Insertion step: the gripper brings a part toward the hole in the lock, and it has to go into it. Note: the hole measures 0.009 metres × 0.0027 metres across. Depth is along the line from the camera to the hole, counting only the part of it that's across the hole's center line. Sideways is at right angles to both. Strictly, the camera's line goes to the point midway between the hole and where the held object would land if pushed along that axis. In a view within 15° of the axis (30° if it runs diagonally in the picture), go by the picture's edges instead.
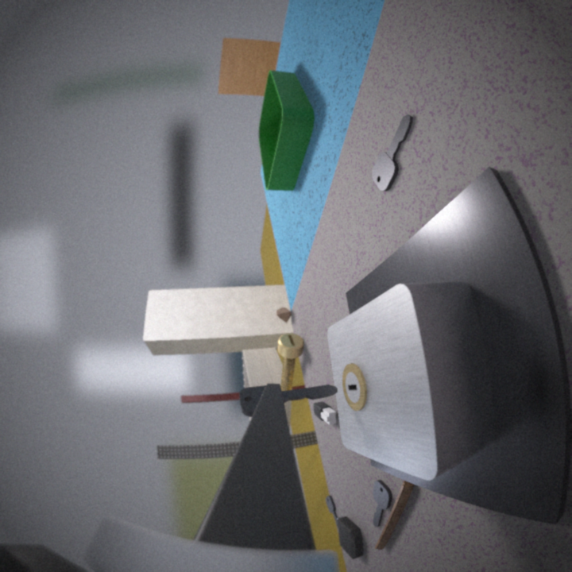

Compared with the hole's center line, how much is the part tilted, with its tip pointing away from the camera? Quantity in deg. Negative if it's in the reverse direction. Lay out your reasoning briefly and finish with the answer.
If it were straight, the part would be seen about 68° from end-on
It's seen about 69° from end-on
Its back end leans 69 - 68 = 1° away from the camera, so its tip points towards the camera
Answer: -1
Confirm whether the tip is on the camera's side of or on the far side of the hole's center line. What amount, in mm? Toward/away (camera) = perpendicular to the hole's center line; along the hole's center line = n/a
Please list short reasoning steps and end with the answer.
Tip at (336, 389), hole at (352, 387)
Gap along the axis ≈ 2.0 mm
Pushed straight in, it lands at (340, 388)
Its miss has a component of 12.3 px away from the camera
Scale that way ≈ 0.85 px/mm
Offset = 12.3 / 0.85 = 14.5 mm
Answer: far side, 14.5 mm
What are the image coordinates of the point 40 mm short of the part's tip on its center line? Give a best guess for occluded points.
(256, 400)
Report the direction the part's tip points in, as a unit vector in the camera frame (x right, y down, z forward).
[0.98, -0.05, 0.21]
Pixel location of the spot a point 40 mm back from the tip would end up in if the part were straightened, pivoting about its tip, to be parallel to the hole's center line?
(257, 400)
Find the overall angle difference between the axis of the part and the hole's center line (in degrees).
2°
